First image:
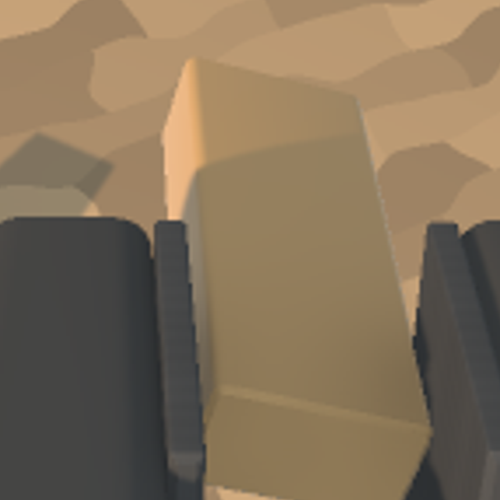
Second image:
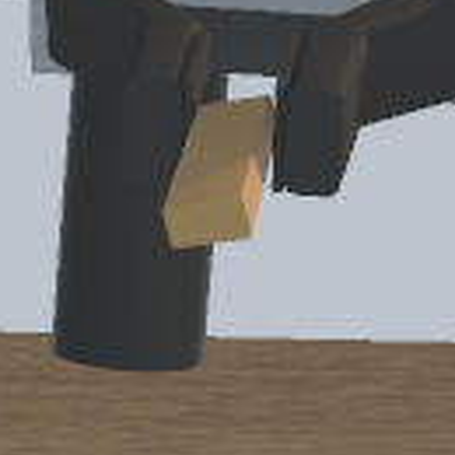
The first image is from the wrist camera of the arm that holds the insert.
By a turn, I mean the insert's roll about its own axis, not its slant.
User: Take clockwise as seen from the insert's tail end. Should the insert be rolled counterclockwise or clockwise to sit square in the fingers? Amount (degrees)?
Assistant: Counterclockwise, 14 degrees
